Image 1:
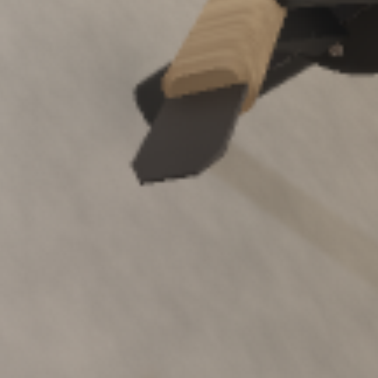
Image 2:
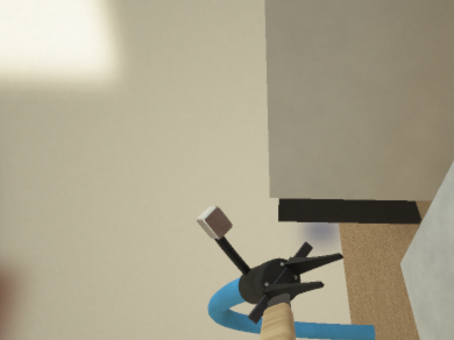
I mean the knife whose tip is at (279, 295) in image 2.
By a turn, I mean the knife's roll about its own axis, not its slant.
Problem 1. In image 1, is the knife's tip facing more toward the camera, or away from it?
Toward
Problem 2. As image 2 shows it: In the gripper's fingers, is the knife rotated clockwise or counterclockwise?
Counterclockwise
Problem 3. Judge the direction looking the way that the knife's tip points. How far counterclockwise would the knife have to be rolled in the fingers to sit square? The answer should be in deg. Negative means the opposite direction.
-23
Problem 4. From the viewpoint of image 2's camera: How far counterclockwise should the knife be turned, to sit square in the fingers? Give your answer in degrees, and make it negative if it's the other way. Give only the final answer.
-23
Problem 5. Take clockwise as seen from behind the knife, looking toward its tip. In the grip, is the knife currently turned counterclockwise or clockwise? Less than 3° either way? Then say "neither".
Counterclockwise
